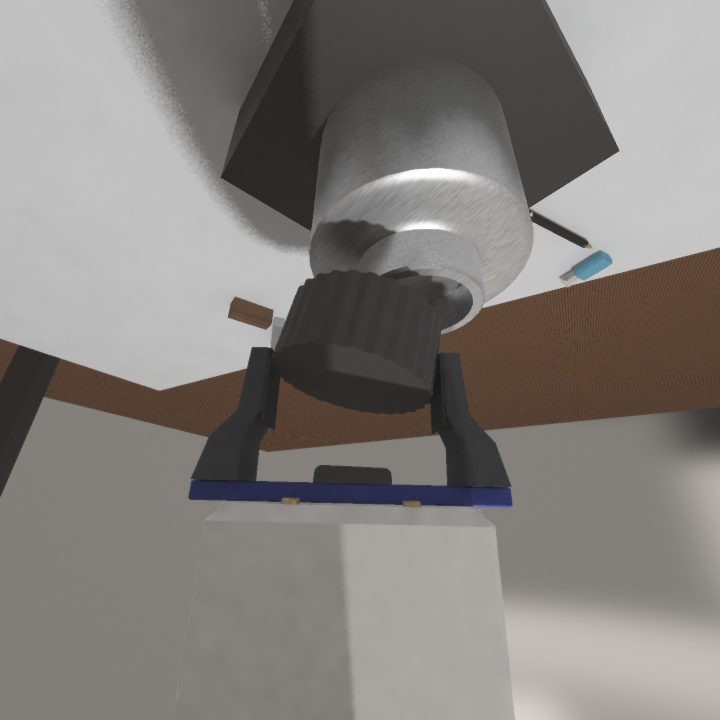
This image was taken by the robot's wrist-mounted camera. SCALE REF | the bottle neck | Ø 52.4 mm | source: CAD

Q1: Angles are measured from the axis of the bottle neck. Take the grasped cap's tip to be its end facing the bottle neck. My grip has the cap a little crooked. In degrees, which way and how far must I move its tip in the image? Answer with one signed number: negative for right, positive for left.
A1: 12°
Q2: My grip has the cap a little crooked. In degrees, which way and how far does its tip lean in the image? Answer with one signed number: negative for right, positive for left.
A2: -12°
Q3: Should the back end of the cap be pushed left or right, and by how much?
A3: Right, 12°
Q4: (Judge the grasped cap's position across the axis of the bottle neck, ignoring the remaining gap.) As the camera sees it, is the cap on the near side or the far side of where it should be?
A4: the near side
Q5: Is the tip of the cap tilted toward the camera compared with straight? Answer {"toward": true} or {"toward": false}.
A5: {"toward": false}
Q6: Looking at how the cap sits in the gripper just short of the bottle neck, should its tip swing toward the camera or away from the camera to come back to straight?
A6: Its tip should swing 2° toward the camera.
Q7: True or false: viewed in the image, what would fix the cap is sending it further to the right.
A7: True
